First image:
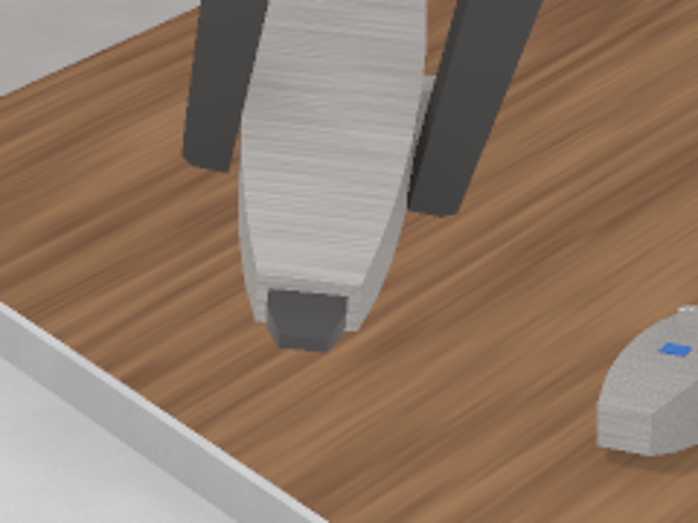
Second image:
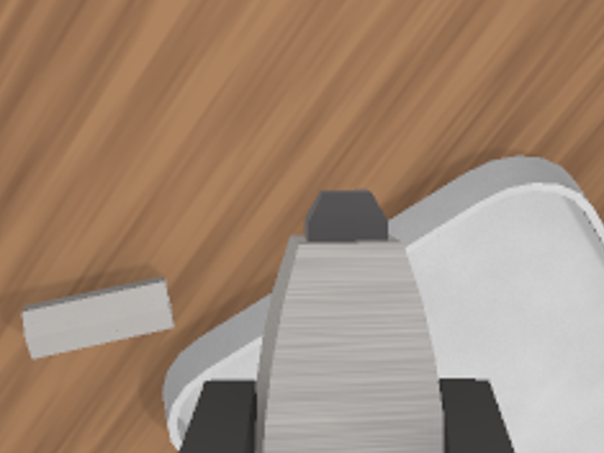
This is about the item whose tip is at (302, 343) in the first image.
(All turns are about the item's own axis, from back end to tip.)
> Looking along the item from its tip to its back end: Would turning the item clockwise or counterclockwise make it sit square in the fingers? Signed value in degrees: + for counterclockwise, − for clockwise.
-8.8

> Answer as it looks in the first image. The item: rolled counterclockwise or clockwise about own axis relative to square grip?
Counterclockwise
